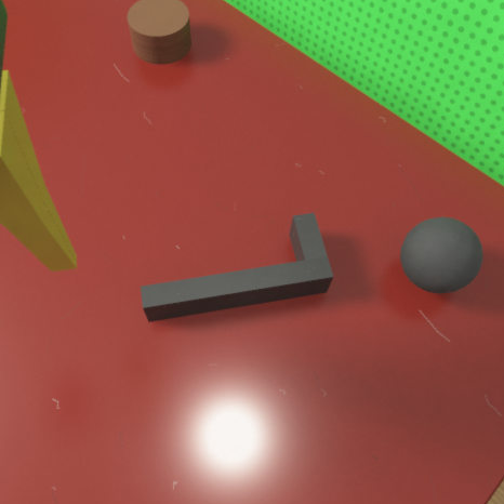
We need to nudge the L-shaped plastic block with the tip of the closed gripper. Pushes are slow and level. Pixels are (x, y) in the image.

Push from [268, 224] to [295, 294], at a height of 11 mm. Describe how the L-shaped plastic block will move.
It slides, and turns clockwise by about 15° (seen from above).
